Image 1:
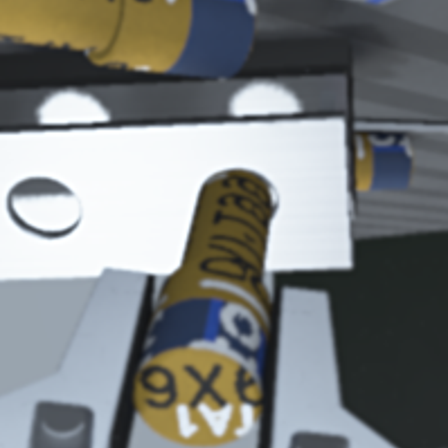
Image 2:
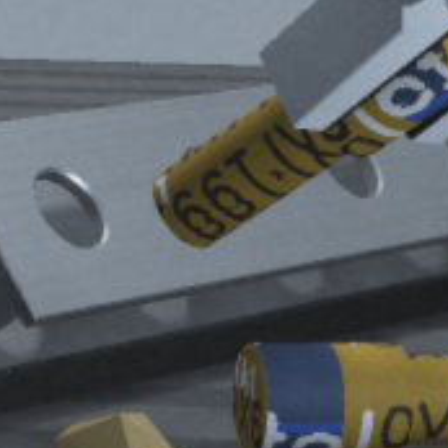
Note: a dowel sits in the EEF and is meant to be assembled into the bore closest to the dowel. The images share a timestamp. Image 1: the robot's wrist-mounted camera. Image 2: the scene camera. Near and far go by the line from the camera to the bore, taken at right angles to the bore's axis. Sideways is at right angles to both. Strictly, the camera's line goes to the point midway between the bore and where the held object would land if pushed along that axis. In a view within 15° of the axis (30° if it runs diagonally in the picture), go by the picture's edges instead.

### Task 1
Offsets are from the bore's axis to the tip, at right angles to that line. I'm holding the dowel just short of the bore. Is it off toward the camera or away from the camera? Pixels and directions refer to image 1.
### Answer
It's off toward the camera.

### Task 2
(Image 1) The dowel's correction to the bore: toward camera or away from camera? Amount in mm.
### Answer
Away from camera, 11.6 mm.

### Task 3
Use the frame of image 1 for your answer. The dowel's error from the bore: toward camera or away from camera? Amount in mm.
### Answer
Toward camera, 11.6 mm.

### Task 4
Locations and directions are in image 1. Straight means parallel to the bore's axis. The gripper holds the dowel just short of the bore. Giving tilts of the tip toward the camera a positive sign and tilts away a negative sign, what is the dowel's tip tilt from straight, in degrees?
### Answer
-3°
